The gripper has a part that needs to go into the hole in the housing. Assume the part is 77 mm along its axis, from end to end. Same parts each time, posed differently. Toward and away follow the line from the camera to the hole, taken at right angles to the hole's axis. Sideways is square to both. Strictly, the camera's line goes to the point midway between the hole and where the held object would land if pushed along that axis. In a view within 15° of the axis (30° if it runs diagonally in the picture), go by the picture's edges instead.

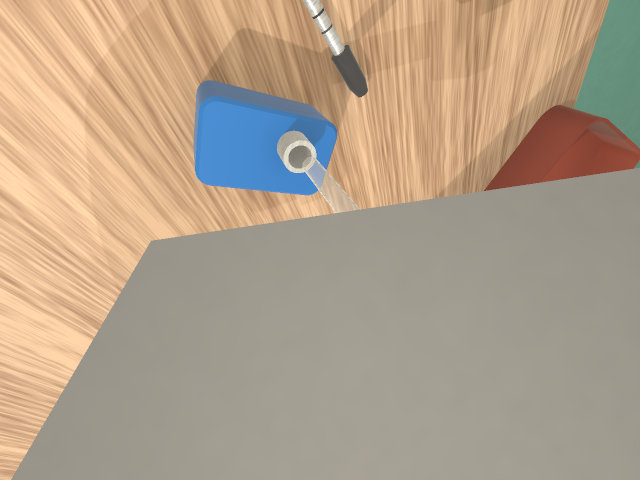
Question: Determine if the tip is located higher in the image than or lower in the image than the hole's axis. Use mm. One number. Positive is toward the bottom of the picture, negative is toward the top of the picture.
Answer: -2
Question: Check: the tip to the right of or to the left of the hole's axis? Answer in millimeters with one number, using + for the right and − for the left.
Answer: 1
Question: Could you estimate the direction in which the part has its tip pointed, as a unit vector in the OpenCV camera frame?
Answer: [-0.36, -0.60, 0.71]

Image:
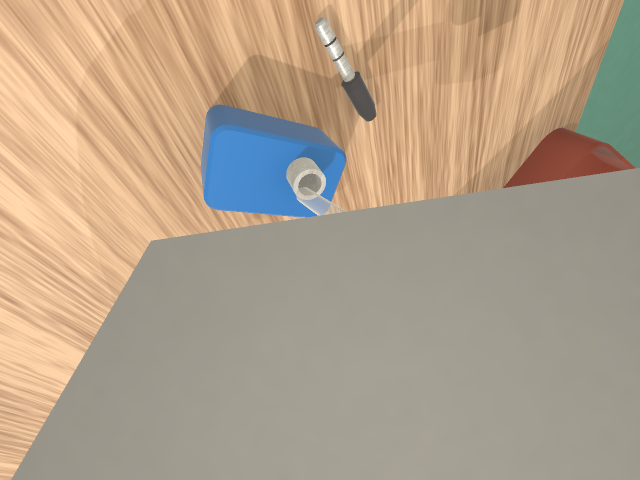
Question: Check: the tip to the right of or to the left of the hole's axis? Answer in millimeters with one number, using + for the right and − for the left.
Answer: -5
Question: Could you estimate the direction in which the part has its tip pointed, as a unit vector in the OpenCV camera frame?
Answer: [-0.43, -0.38, 0.82]

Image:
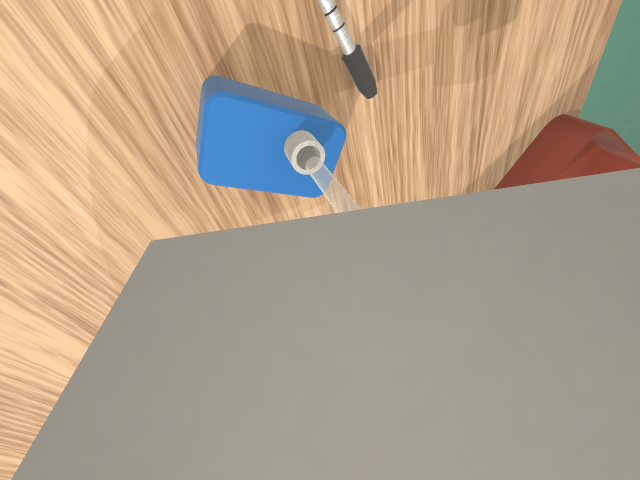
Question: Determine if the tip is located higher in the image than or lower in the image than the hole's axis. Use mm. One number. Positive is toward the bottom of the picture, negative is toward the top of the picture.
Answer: 0
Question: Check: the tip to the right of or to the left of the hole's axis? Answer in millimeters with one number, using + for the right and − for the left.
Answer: 0
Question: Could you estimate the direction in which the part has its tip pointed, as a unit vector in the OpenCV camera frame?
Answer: [-0.34, -0.61, 0.72]

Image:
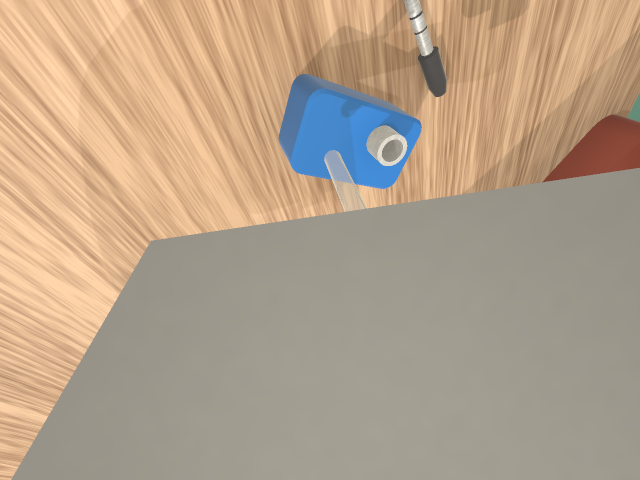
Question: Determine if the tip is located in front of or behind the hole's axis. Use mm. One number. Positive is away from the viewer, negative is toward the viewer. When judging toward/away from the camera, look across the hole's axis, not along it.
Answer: -27
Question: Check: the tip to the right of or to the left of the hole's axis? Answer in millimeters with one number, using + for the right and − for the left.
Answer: -21
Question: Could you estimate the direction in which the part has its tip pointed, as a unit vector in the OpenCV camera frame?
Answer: [-0.17, -0.66, 0.73]
